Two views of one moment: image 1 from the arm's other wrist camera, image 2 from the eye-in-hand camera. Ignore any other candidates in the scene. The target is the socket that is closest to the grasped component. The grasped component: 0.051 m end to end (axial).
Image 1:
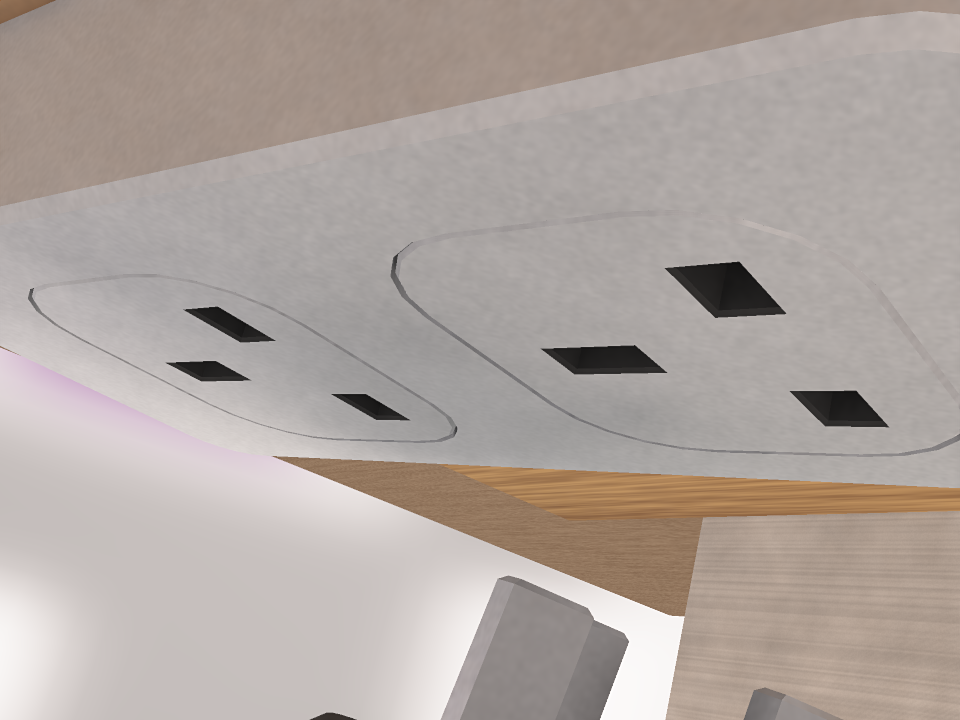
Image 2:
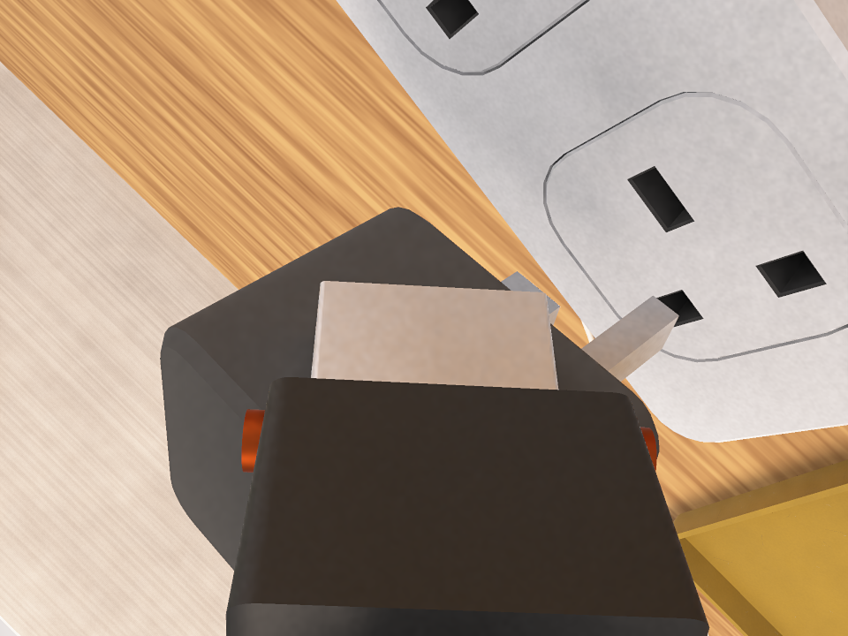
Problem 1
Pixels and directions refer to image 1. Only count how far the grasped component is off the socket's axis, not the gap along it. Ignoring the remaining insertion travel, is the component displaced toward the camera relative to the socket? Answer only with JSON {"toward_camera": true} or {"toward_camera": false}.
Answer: {"toward_camera": false}
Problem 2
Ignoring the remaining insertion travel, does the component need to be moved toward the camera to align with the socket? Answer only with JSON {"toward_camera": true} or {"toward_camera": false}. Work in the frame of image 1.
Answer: {"toward_camera": true}
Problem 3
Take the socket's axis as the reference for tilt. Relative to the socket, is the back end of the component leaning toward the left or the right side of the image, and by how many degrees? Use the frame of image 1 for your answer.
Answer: Toward the left side, 9 degrees
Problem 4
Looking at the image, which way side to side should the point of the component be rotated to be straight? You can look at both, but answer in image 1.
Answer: Left
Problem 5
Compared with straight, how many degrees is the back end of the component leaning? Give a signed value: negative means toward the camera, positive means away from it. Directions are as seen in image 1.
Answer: +6°
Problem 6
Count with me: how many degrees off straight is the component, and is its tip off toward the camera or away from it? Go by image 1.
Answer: 6 degrees, toward the camera.
